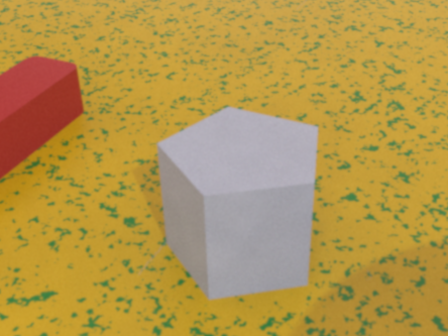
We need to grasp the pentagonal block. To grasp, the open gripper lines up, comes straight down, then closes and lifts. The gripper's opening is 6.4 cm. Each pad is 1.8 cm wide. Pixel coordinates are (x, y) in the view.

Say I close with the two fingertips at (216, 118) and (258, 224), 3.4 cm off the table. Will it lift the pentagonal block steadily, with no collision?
Yes
